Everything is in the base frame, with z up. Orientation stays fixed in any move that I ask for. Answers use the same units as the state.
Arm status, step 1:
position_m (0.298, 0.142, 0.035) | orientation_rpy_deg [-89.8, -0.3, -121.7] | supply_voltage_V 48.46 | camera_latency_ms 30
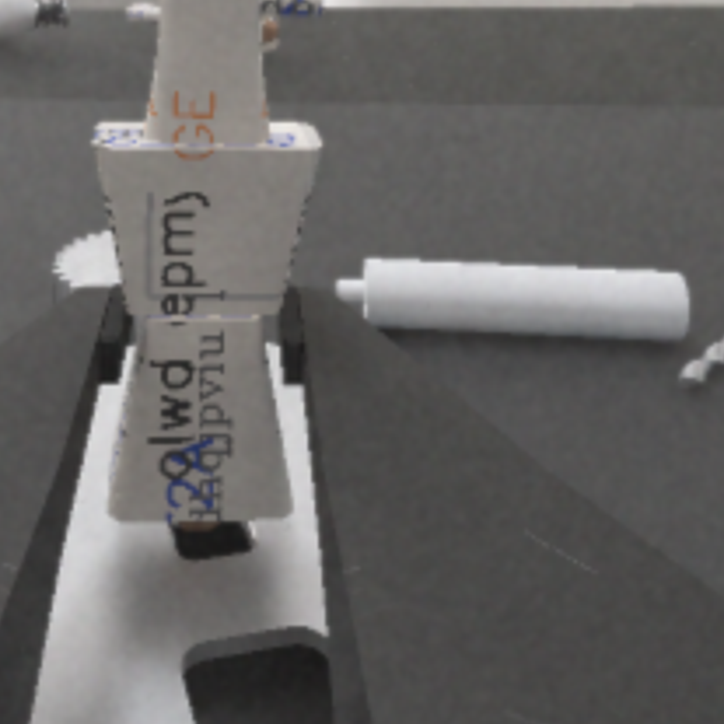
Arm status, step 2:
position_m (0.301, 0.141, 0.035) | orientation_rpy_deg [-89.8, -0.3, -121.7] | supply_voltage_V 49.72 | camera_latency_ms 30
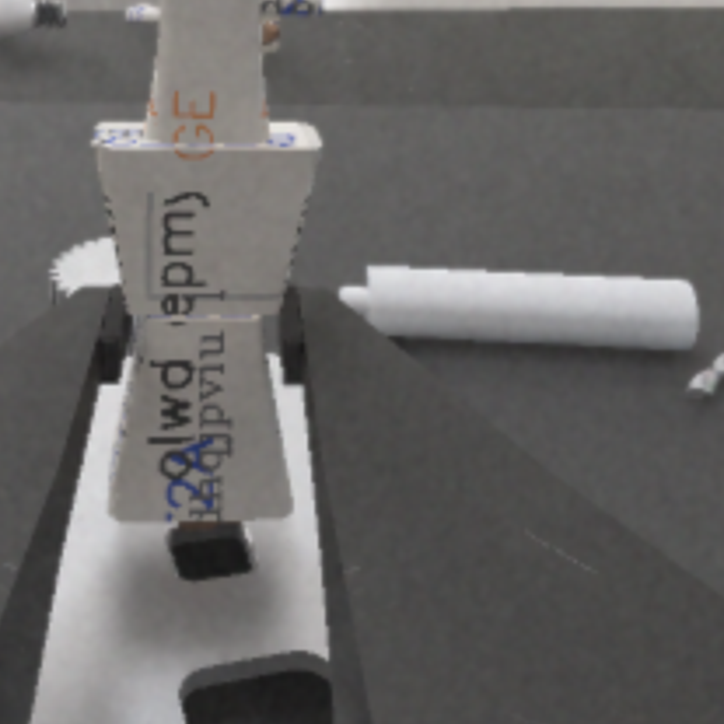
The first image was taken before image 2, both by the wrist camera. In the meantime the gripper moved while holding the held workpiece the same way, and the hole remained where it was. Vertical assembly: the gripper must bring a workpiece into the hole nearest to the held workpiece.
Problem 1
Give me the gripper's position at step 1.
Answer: (0.298, 0.142, 0.035)
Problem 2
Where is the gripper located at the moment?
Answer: (0.301, 0.141, 0.035)
